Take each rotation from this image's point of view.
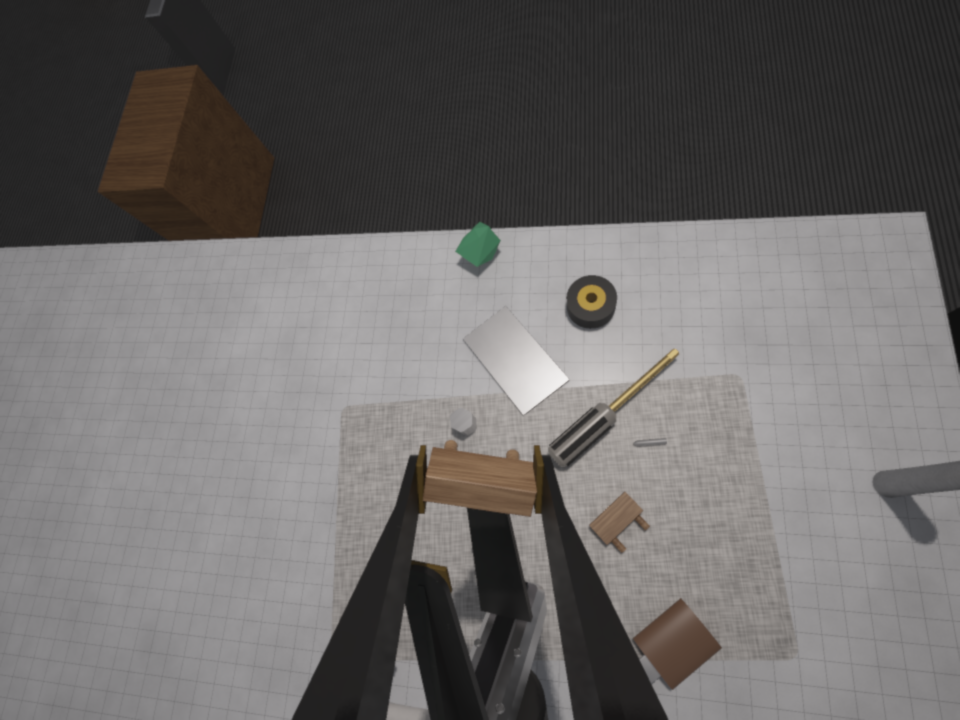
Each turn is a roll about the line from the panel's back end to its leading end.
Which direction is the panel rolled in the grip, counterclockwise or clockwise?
Clockwise
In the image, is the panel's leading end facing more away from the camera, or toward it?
Away
